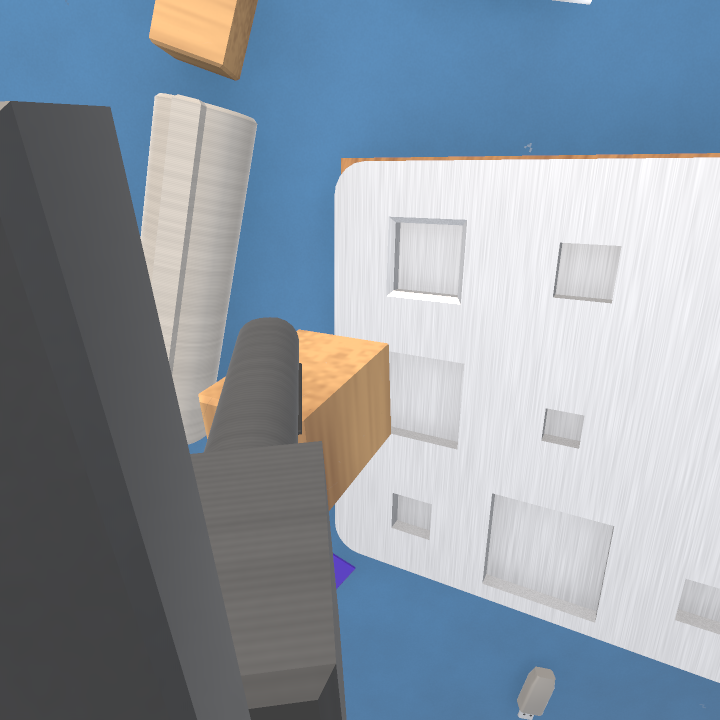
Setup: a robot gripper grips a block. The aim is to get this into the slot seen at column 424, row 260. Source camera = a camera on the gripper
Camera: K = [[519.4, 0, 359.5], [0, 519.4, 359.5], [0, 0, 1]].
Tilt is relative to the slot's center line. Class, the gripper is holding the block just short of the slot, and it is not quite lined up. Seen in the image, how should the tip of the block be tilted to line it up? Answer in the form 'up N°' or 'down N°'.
down 7°
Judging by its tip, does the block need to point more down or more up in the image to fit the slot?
down
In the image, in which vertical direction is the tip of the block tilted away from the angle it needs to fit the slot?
Up
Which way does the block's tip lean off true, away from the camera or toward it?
Toward
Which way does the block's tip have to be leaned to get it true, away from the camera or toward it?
Away
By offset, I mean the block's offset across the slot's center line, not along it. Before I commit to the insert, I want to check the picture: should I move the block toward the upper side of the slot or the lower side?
Move it toward the upper side in the picture.
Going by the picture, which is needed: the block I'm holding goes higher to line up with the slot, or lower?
higher
